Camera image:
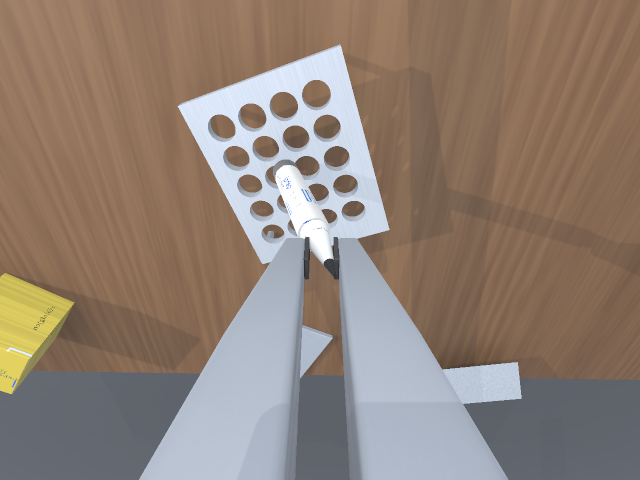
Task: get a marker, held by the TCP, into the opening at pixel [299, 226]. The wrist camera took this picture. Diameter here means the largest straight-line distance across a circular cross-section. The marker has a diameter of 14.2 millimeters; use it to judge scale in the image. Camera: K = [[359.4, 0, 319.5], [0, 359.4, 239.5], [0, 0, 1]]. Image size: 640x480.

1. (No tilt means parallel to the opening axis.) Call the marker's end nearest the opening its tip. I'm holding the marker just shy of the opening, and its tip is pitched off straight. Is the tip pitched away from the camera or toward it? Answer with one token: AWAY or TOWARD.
AWAY

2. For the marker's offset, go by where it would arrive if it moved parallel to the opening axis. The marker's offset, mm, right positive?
-13 mm

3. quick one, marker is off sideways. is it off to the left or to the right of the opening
to the left

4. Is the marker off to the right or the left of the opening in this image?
The left

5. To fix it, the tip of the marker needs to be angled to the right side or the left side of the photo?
It needs to be angled to the right side.

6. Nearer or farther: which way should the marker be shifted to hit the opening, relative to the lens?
Farther

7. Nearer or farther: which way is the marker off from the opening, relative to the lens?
Nearer

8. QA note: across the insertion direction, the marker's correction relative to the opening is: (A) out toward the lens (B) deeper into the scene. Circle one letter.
B
